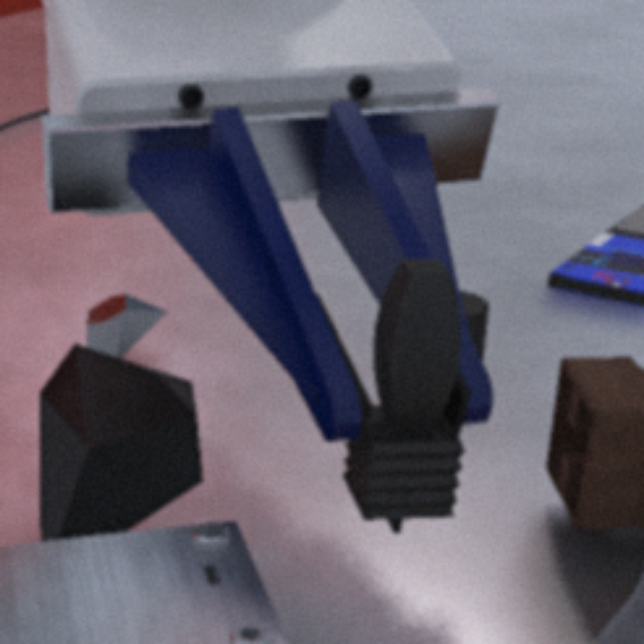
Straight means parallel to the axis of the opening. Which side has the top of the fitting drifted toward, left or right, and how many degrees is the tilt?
Right, 3°

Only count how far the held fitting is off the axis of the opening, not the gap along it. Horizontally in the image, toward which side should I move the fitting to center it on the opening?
The left.

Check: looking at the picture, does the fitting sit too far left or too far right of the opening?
Too far right

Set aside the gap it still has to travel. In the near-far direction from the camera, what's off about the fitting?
It's too far from the camera.
